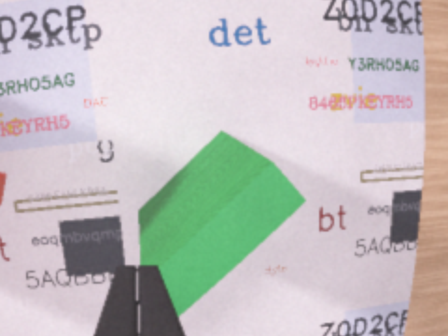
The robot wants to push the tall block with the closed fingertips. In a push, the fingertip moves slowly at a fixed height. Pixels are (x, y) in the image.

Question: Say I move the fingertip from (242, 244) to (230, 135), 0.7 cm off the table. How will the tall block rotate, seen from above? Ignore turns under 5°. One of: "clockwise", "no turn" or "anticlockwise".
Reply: anticlockwise
